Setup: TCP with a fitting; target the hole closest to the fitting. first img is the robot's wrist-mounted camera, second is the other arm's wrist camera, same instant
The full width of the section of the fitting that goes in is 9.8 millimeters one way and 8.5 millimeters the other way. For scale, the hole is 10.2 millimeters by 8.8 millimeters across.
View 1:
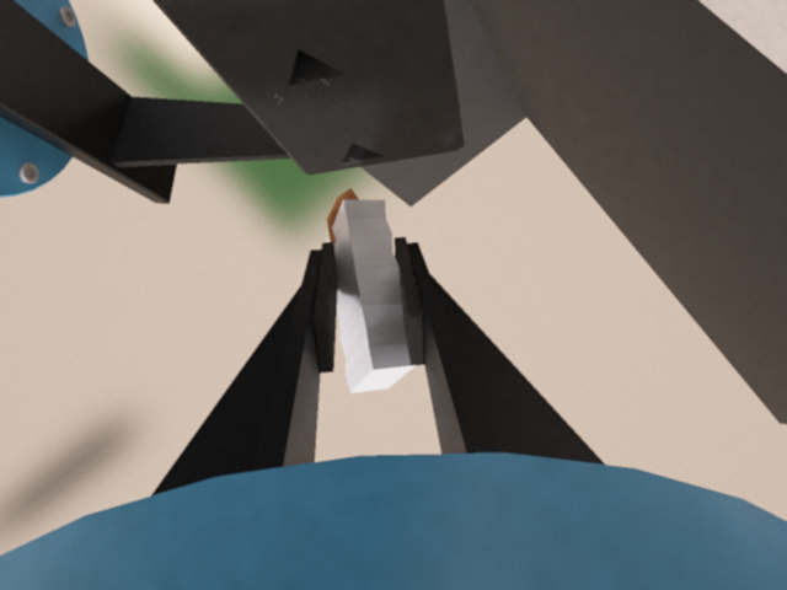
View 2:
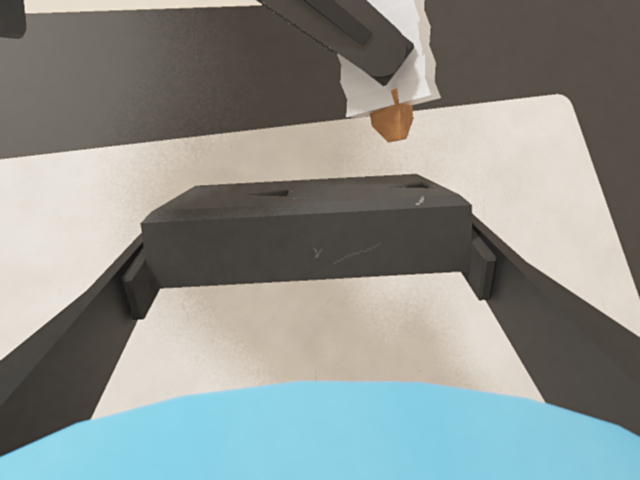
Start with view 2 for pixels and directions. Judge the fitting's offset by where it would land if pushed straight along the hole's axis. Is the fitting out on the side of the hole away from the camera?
No
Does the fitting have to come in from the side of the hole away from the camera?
No
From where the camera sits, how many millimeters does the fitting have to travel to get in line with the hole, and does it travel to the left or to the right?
3.7 mm, to the right
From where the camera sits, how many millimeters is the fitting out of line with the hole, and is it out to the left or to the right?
3.7 mm, to the left
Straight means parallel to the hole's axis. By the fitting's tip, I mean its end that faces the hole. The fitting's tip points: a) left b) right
b
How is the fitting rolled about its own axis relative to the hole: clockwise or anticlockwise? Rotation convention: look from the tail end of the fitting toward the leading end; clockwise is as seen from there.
clockwise
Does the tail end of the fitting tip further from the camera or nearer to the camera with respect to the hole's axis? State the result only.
further
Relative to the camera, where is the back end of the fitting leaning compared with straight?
Away from the camera
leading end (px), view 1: (348, 194)
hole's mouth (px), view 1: (359, 155)
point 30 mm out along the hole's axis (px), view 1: (369, 284)
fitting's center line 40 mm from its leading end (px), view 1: (380, 374)
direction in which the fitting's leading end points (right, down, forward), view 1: [-0.18, -0.92, 0.36]
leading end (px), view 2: (398, 140)
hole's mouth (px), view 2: (415, 185)
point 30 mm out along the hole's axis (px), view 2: (415, 47)
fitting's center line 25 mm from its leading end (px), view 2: (379, 24)
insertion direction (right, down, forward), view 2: [0.05, 0.97, 0.25]
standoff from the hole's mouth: 10.6 mm
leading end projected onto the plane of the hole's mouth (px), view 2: (398, 188)
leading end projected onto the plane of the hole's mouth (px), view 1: (345, 148)
